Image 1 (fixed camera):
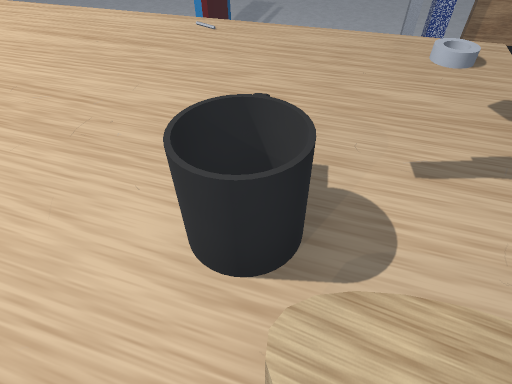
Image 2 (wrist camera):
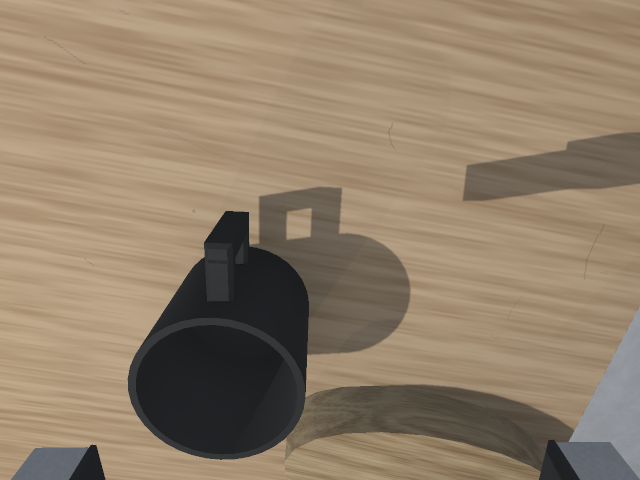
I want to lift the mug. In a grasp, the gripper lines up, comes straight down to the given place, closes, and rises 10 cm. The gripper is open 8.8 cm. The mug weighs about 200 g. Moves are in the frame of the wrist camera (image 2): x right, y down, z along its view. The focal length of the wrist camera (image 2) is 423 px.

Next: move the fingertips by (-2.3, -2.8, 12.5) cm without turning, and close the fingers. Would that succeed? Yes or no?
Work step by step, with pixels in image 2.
Open fingertips: (185, 280) and (362, 279)
Their height above the table: 4.0 cm
Way in: a finger hits the mug at (158, 331).
Answer: No
